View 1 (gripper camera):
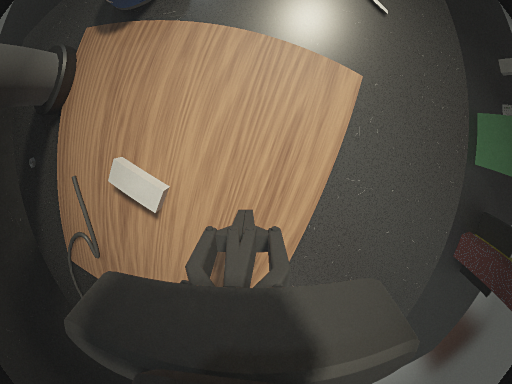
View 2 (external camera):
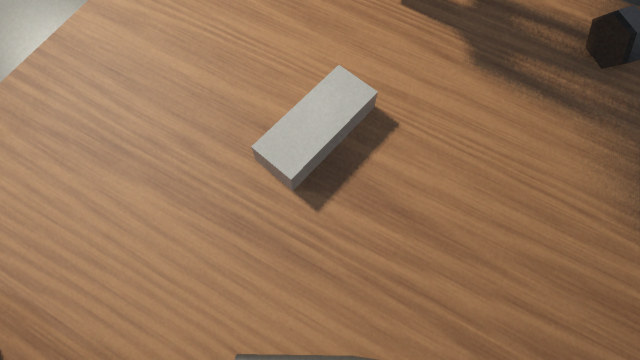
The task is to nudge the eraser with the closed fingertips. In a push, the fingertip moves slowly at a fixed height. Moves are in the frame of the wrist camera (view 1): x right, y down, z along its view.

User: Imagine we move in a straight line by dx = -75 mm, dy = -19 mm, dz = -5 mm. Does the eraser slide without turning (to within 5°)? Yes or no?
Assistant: Yes

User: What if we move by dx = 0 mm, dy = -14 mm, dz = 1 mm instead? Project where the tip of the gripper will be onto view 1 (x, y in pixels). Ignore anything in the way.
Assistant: (245, 198)

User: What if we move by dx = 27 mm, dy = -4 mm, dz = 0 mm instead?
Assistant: (279, 211)

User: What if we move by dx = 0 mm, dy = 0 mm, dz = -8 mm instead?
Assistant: (245, 217)
